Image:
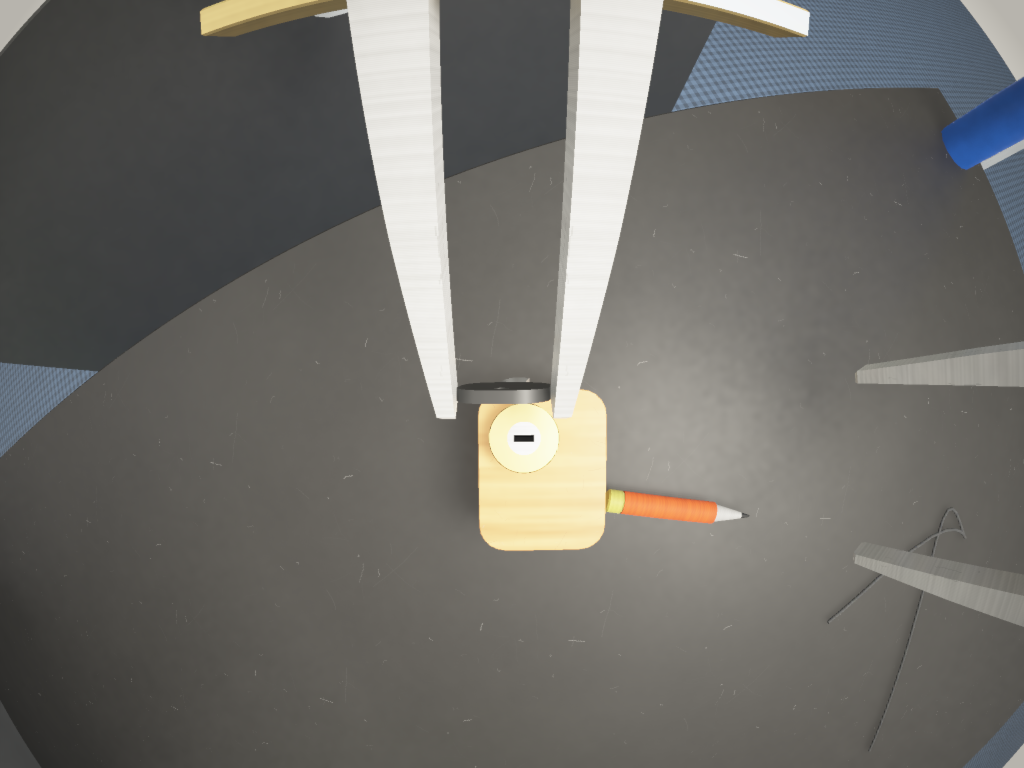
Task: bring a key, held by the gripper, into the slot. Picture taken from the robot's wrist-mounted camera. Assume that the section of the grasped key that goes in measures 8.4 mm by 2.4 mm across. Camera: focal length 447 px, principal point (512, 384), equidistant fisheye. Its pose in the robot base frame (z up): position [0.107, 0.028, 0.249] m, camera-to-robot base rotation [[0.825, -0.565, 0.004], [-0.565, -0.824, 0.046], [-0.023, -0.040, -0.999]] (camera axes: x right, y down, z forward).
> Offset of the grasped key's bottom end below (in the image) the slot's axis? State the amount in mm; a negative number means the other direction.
-23

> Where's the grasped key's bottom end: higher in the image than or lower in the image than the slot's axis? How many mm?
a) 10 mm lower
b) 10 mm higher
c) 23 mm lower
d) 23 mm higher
d

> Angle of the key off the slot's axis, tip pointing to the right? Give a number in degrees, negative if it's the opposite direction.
+5

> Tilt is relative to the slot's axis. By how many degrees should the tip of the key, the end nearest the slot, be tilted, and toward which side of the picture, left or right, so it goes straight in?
5° to the left

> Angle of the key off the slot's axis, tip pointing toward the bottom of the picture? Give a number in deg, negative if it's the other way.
-7

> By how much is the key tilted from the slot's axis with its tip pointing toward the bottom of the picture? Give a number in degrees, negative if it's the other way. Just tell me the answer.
-7

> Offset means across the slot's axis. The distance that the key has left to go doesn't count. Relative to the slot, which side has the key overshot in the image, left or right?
Left

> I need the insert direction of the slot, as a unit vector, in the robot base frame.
[0.00, 0.00, -1.00]

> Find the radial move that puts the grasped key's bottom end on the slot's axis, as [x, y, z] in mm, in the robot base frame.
[-11.2, -20.4, 0.0]

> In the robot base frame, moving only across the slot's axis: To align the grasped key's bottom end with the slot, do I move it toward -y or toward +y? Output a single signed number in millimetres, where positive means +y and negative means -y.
-20

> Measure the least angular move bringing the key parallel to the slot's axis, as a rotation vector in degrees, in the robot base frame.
[-3, 8, 0]

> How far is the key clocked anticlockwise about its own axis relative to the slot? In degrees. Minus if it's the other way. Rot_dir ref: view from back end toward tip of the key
0
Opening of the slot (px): (524, 438)
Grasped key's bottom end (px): (518, 380)
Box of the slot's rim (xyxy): [513, 434, 534, 442]
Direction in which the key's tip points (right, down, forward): [0.11, -0.09, 0.99]

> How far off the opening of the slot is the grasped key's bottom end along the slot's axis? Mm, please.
Unclear from nearly end-on: probably 29 to 50 mm. A look from the side would help.
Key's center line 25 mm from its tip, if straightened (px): (517, 376)
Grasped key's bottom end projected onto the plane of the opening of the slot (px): (518, 384)
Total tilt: 9°
